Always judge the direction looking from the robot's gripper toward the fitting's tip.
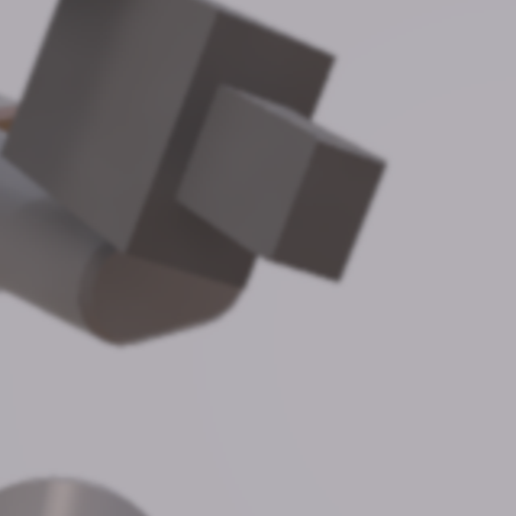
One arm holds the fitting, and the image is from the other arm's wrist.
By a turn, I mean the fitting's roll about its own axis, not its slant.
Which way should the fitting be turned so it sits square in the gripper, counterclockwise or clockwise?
clockwise
